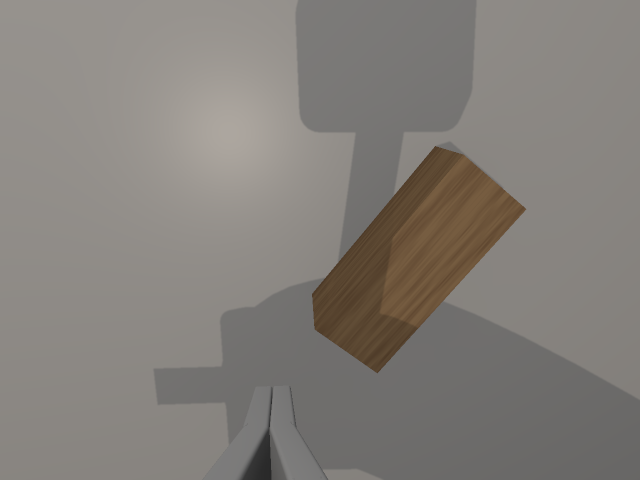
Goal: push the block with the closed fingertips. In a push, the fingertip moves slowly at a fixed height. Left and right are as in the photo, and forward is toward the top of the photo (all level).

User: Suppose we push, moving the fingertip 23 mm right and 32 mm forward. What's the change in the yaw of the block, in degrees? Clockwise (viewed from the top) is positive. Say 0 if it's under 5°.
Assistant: 0
